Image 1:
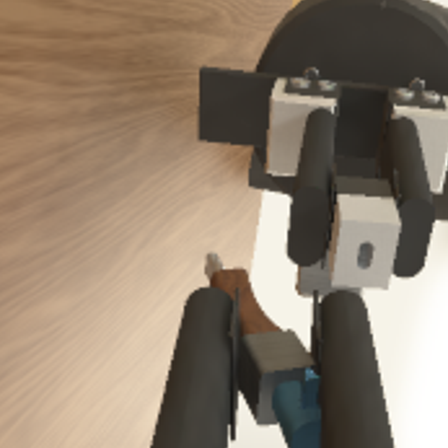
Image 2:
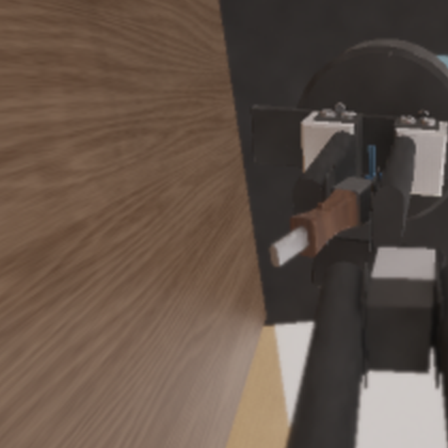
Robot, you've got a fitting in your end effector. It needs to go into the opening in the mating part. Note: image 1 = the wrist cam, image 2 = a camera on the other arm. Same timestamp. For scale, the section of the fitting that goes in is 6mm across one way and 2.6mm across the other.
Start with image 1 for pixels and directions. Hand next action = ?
Swing the fitting's back end 21° left, pivoting on its leading end. Move the fitting 33.3 mm right and 2.3 mm to the far side. Then slide it straight in.

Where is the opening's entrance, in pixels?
(365, 255)

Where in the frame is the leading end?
(210, 263)

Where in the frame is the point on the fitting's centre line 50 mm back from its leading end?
(297, 413)

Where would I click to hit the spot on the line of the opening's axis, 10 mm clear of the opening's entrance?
(369, 278)

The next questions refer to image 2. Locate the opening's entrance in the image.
(406, 279)

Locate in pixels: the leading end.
(274, 256)

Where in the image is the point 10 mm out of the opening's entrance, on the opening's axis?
(409, 259)

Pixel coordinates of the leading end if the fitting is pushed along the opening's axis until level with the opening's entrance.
(266, 270)

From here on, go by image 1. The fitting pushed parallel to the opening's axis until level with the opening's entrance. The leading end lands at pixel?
(213, 247)
